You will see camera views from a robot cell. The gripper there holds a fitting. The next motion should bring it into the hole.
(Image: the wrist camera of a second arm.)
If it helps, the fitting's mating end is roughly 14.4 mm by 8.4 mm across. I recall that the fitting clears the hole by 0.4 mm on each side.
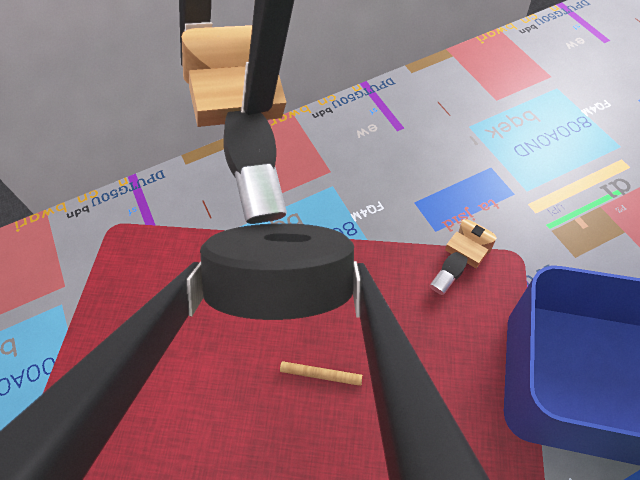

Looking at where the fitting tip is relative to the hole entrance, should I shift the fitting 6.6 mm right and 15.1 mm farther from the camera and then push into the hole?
Not yet. That move goes the wrong way. Swing the fitting's rear end 11.7 degrees right and 32.4 degrees closer to the camera, pivoting on its tip. Twist it 27.4 degrees clockwise, as seen from its rear end. Move the fitting 6.6 mm right and 15.1 mm closer to the camera. Then slide it straight in.
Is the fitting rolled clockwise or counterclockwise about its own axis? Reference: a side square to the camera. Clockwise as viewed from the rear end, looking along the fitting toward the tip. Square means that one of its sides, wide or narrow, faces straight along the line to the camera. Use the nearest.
counterclockwise
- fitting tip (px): (266, 218)
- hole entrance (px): (287, 237)
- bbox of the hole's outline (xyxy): [263, 233, 311, 242]
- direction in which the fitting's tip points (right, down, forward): [0.25, 0.93, -0.26]
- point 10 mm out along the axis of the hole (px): (286, 206)
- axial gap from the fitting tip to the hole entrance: 2.9 mm
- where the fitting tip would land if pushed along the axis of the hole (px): (266, 226)
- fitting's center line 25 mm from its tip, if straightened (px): (264, 142)
